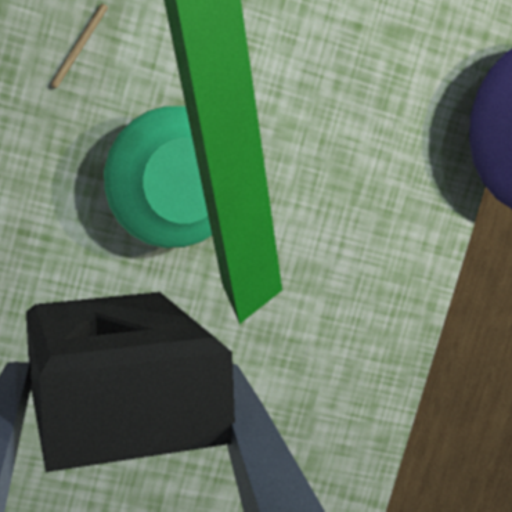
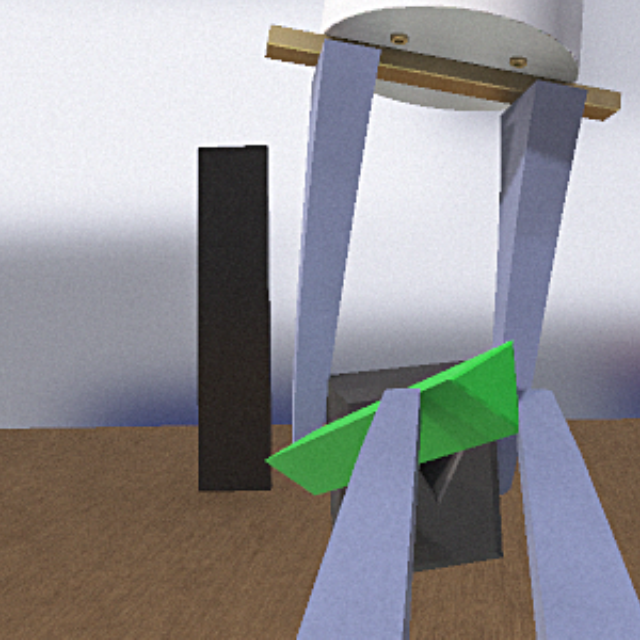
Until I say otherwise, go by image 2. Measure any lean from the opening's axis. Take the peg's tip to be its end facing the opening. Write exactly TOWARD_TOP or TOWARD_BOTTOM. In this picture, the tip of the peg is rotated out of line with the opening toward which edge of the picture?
TOWARD_BOTTOM
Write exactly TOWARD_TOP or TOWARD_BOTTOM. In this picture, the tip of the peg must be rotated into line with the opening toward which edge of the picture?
TOWARD_TOP
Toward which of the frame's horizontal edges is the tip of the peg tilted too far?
Toward the bottom edge
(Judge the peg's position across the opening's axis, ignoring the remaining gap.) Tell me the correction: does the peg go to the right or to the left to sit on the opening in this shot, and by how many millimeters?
To the right, 32.5 millimeters
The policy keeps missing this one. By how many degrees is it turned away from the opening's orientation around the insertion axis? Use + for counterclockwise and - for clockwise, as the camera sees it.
20.1°
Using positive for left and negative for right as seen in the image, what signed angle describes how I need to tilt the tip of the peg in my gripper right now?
-15.2°
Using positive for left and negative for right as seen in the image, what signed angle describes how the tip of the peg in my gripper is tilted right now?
15.2°
